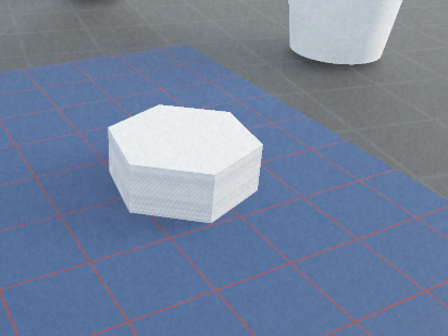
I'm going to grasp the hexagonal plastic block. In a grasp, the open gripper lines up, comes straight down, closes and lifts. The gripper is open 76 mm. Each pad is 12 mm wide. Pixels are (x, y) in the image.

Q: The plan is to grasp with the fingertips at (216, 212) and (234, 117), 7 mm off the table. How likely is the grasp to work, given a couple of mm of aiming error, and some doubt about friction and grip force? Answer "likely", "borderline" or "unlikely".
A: borderline
